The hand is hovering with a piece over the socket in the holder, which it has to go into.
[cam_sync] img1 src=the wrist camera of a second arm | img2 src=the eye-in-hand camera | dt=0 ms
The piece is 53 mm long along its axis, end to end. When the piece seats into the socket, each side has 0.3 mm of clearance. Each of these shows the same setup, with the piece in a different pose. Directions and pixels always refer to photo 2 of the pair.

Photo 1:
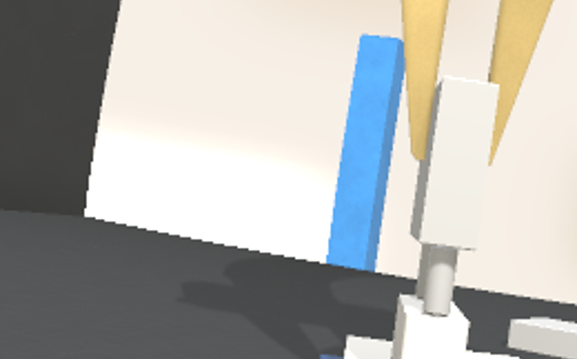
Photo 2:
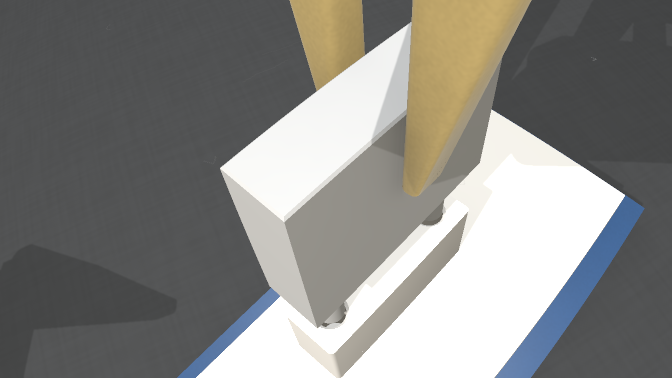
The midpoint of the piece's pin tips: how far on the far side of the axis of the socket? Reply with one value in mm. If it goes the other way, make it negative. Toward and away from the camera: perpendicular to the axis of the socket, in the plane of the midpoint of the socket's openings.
0.1

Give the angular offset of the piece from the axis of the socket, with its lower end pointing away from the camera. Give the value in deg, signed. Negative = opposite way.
-0.1

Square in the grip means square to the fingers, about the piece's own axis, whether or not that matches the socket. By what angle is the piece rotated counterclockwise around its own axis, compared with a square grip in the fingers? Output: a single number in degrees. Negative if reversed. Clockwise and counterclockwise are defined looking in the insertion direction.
0.5

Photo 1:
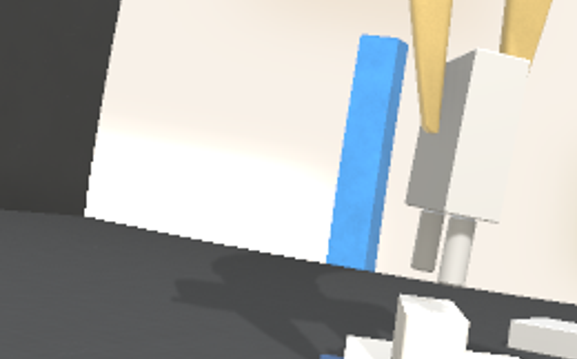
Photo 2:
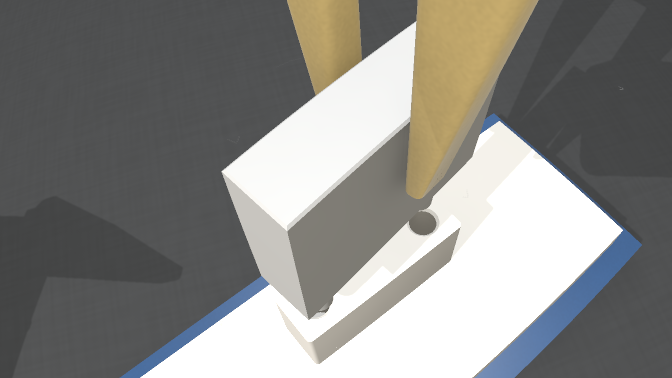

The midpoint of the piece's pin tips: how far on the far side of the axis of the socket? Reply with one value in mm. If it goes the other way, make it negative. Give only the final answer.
-0.1

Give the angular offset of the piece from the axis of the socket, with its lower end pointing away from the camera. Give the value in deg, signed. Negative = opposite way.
2.2

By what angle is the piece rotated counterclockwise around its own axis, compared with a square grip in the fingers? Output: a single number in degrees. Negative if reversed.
0.0

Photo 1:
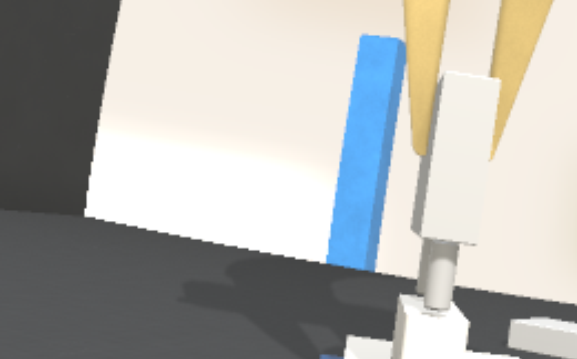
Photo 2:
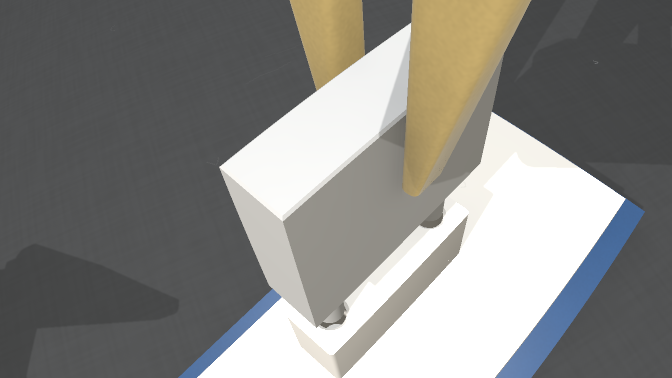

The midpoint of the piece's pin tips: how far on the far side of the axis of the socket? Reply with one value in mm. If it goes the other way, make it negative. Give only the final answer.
0.0

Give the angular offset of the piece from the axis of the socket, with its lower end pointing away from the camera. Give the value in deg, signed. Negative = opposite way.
0.0

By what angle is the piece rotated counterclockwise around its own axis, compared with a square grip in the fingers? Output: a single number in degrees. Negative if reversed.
0.0

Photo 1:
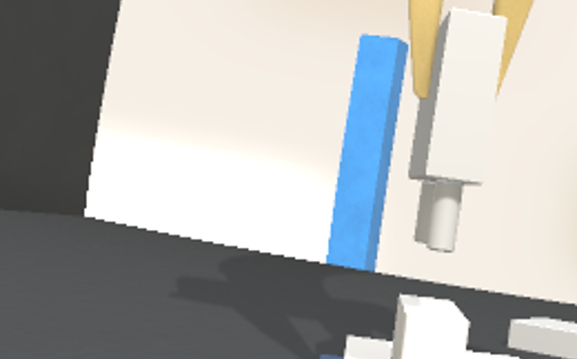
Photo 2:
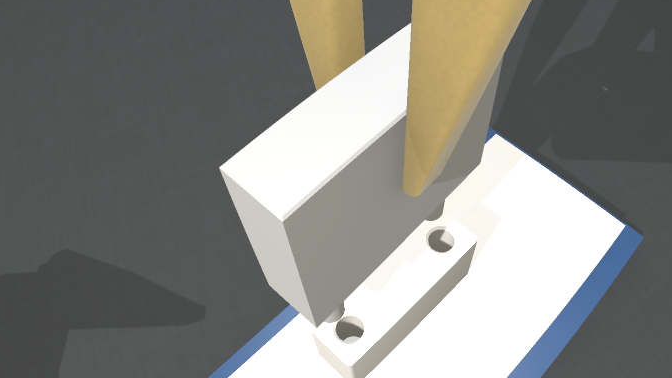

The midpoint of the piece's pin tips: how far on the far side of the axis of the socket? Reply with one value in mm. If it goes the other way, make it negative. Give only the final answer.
-1.1

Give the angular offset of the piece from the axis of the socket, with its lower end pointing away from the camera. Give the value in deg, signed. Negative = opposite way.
0.0

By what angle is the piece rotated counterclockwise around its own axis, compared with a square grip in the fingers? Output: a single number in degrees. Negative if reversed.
0.0
